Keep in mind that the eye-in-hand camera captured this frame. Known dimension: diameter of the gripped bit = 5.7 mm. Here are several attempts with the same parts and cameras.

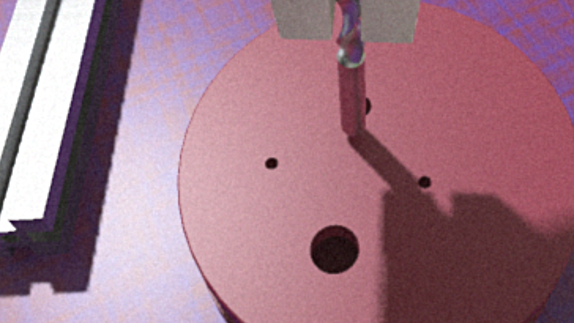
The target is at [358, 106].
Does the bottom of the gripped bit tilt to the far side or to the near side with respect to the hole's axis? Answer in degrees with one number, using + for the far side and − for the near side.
0
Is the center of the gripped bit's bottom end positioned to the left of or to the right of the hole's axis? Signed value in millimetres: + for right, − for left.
-1
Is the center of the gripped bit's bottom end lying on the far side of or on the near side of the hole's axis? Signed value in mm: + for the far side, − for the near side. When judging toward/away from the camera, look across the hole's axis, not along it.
-7
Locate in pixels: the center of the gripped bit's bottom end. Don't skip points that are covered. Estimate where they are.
[353, 126]

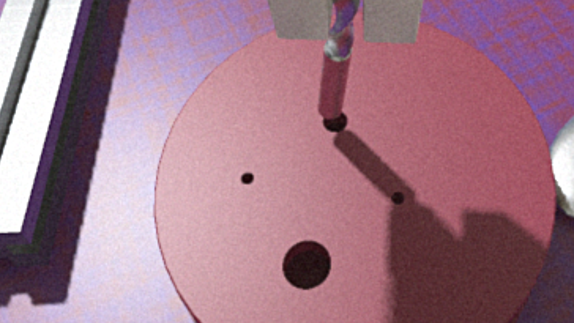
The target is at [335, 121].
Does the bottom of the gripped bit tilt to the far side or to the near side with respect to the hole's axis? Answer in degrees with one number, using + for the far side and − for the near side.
6
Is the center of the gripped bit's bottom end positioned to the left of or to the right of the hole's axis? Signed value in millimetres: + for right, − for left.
-1
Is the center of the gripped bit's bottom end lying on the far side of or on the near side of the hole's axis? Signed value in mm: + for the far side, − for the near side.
-1
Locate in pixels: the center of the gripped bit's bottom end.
[329, 108]

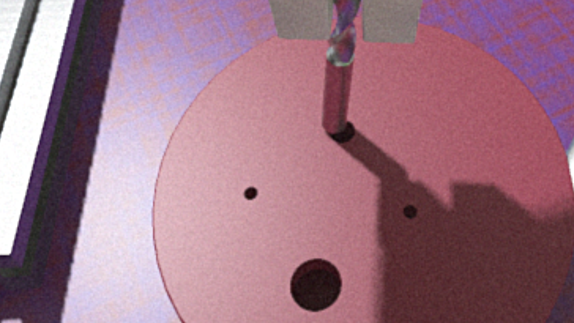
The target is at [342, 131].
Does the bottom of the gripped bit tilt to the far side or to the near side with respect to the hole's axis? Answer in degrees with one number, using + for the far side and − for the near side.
1
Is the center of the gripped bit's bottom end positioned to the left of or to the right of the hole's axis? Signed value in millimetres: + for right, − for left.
-2
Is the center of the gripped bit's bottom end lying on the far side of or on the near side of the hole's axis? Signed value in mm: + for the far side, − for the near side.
2
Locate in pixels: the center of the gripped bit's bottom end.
[333, 123]

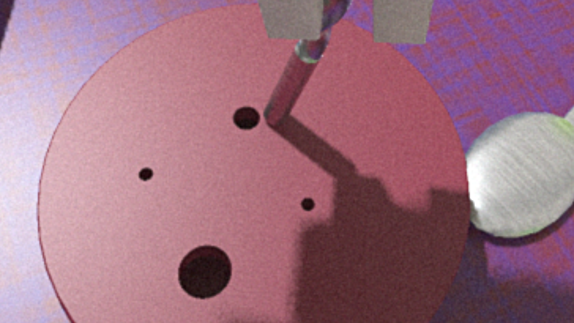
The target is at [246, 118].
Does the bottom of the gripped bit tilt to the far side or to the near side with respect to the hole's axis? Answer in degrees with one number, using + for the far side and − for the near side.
1
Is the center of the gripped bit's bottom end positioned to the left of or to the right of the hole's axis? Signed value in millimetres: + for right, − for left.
6
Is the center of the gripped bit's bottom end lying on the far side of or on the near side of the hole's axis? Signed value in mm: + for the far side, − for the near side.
1
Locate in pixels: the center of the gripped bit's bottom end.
[274, 115]

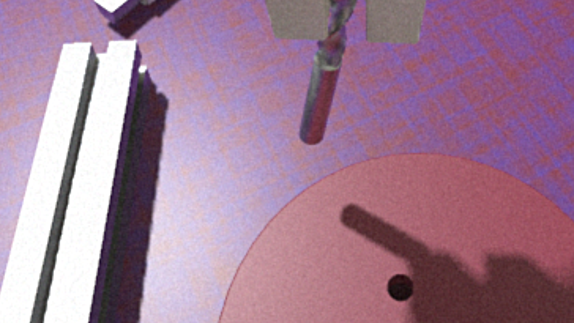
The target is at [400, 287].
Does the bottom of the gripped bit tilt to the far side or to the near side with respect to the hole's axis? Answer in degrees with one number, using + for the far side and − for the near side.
-3
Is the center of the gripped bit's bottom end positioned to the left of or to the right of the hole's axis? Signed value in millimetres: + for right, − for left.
-19
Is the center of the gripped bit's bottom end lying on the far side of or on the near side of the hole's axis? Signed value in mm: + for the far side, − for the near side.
27
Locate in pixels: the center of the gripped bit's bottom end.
[311, 135]

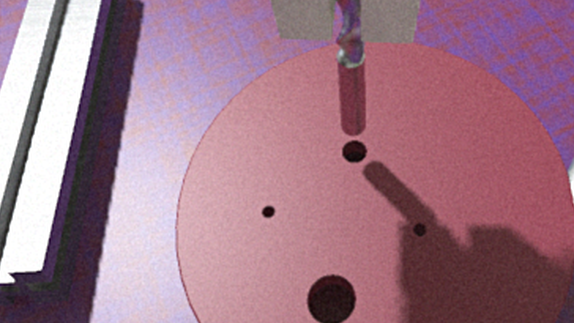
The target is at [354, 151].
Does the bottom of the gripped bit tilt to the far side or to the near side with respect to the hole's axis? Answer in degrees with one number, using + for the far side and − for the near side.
0
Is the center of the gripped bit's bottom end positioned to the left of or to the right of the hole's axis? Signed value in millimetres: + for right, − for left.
0
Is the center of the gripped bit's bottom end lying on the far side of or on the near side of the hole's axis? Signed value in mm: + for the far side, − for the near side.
0
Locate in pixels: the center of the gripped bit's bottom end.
[353, 126]

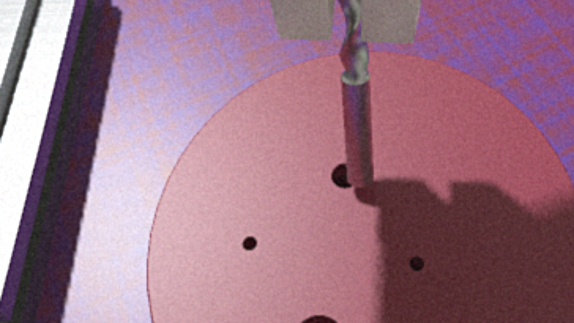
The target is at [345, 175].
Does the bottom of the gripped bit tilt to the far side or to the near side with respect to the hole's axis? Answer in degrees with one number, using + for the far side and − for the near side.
-19
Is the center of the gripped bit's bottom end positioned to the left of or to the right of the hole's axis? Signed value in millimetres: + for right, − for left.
3
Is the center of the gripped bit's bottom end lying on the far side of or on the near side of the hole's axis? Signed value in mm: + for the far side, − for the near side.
-3
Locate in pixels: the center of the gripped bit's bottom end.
[360, 179]
